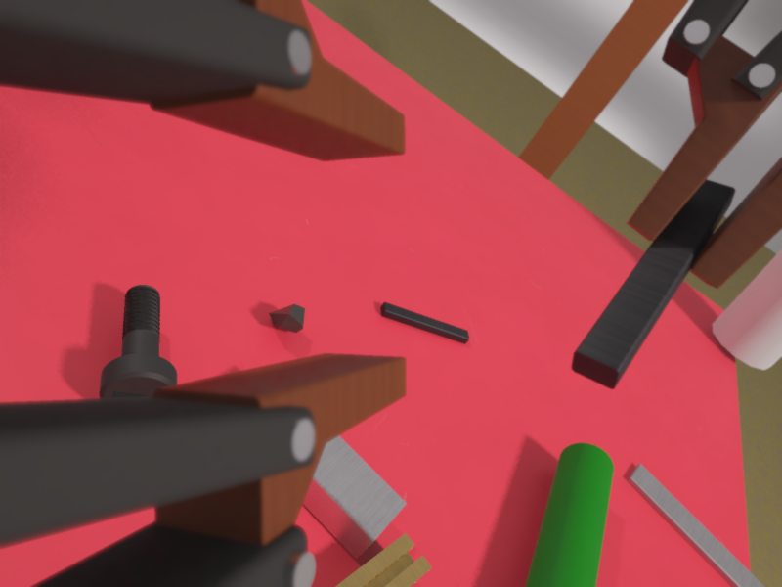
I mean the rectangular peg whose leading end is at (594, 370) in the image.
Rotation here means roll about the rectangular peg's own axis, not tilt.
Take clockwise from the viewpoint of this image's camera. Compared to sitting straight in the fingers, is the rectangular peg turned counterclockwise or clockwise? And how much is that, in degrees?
Counterclockwise, 22°
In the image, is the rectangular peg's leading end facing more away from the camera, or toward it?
Toward
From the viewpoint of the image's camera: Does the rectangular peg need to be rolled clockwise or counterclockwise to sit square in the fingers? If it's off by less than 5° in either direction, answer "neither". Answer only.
Clockwise
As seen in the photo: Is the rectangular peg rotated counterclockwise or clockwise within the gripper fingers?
Counterclockwise
